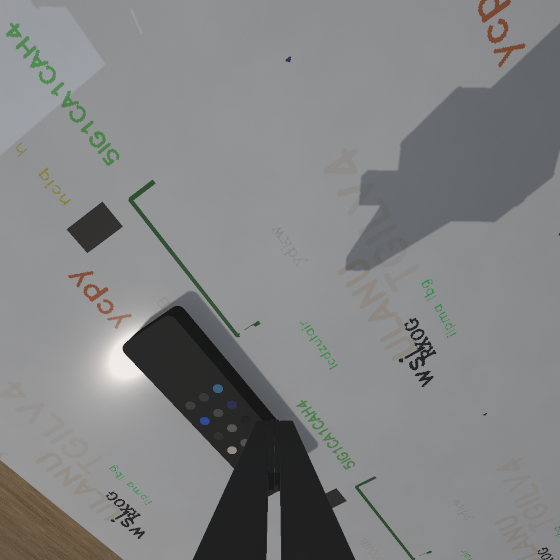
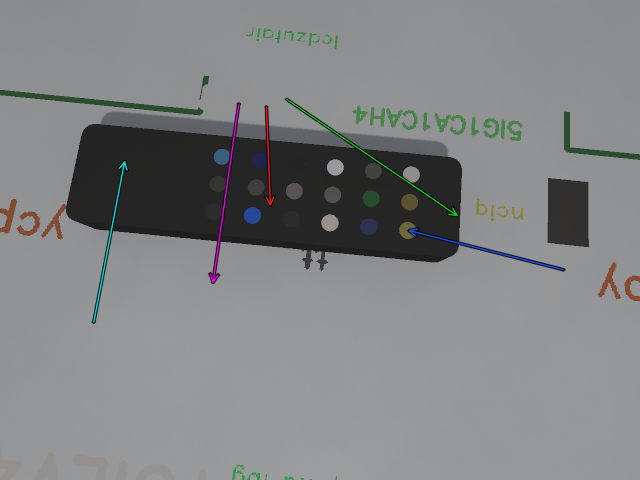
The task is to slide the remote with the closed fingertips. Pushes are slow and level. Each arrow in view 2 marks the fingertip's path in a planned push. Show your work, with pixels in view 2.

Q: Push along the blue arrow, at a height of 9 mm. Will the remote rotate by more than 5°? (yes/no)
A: Center of mass: (268, 194)
Path: (563, 269) to (409, 230)
The line of the push goes through the center of mass.
That leaves almost no lever to turn it.
Answer: no
